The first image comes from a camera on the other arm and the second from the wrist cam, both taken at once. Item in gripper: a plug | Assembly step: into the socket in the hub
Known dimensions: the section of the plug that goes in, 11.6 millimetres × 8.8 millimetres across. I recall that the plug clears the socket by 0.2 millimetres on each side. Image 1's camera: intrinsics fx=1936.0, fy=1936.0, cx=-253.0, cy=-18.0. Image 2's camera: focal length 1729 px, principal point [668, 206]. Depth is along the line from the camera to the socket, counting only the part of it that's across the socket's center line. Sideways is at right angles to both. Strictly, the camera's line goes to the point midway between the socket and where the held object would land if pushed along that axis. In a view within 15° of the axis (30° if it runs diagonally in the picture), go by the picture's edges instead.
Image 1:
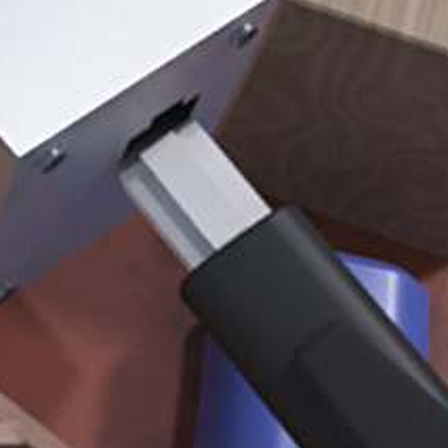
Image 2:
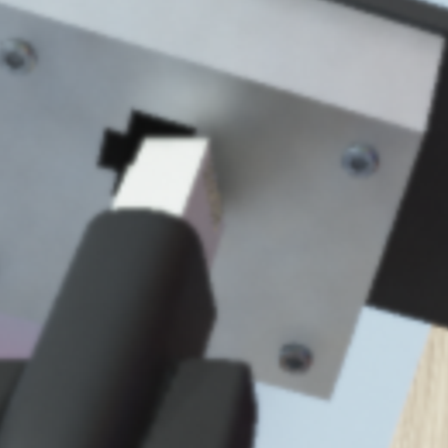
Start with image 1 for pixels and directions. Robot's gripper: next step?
Tilt the plug's back end 3° right, pivoting on its tip. Roll it 21° clockwise, as seen from its back end. Move the plug 2.1 mm right and 3.3 mm toward the camera. Then slide it straight in.

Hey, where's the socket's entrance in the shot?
[159, 129]

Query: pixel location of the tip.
[158, 154]

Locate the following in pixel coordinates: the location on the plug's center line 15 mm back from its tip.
[235, 248]

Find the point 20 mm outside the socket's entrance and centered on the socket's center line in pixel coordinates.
[271, 252]

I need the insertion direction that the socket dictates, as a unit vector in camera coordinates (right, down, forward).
[-0.57, -0.70, 0.43]

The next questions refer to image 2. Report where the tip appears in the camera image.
[186, 182]

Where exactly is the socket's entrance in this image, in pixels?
[153, 162]

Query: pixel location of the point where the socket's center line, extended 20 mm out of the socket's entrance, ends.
[104, 274]

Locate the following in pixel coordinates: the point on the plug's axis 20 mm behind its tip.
[140, 305]

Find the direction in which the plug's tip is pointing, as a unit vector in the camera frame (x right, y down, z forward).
[0.01, -0.62, 0.79]

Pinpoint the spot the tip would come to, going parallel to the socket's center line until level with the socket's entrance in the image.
[189, 174]

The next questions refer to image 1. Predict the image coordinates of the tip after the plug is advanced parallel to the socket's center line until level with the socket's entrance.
[150, 146]

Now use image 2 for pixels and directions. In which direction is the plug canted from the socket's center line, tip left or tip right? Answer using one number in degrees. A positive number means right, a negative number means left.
-1
